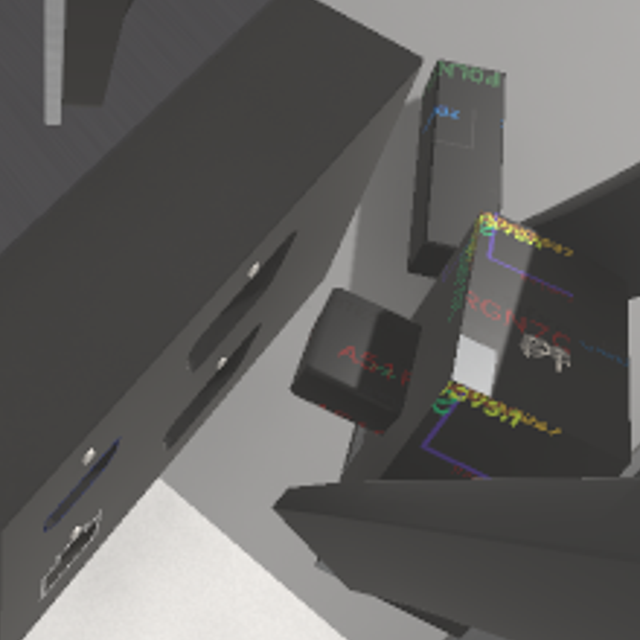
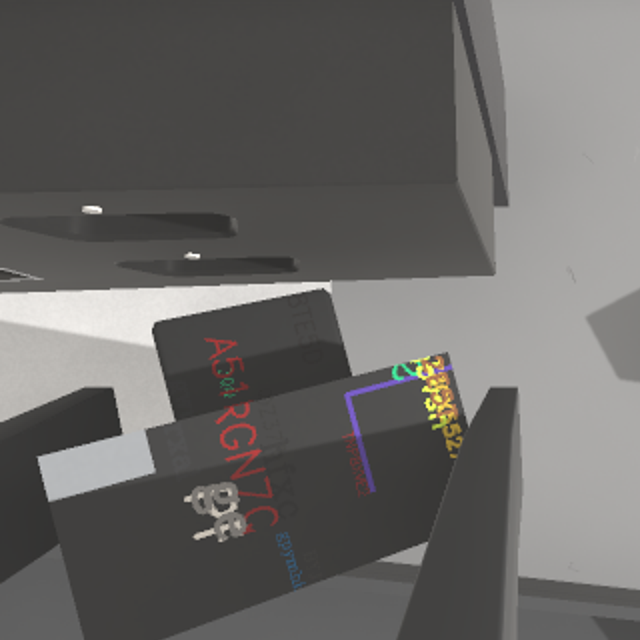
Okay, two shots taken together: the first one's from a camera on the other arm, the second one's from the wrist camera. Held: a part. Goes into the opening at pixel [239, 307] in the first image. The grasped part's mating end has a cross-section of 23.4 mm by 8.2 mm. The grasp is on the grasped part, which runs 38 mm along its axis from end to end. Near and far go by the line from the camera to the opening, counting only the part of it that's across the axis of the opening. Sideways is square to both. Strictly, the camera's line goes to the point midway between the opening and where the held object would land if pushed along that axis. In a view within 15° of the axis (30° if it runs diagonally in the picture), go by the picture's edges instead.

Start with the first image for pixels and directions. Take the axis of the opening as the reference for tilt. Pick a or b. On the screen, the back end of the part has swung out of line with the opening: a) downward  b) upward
b
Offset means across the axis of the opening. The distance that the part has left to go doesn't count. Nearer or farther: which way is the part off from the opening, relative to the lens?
Farther
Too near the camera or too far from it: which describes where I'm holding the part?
Too far from it.
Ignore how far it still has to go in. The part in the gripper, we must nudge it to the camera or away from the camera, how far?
To the camera, 14.6 mm.
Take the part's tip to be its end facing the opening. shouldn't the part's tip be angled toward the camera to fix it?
no
